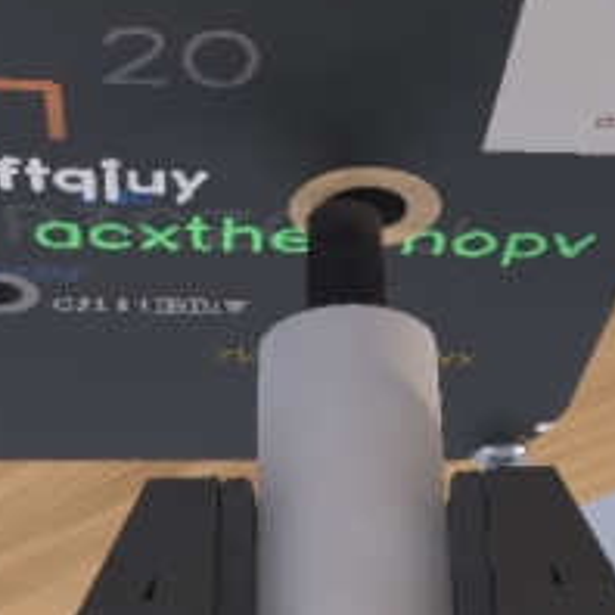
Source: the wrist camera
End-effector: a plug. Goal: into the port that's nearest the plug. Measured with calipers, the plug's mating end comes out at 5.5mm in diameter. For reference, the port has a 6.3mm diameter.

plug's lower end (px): [343, 211]
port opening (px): [365, 208]
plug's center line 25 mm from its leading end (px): [353, 555]
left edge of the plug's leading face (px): [316, 212]
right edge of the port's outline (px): [408, 207]
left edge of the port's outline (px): [321, 210]
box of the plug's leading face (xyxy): [316, 196, 370, 226]
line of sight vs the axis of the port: 59°
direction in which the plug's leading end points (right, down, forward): [-0.05, -0.75, 0.66]
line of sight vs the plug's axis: 57°
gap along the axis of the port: 0.2 mm
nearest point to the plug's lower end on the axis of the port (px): [365, 211]
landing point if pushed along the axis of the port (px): [343, 209]
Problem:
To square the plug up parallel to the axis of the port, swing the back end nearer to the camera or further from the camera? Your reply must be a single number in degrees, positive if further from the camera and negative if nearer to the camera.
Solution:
2
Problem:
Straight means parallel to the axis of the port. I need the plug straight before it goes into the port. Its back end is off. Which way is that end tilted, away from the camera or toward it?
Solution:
Toward the camera.
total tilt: 2°
